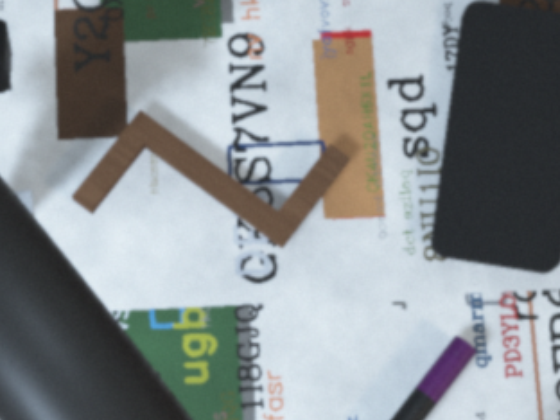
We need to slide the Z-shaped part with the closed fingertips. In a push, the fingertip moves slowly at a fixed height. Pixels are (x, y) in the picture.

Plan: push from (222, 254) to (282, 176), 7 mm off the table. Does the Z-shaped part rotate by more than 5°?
Yes.
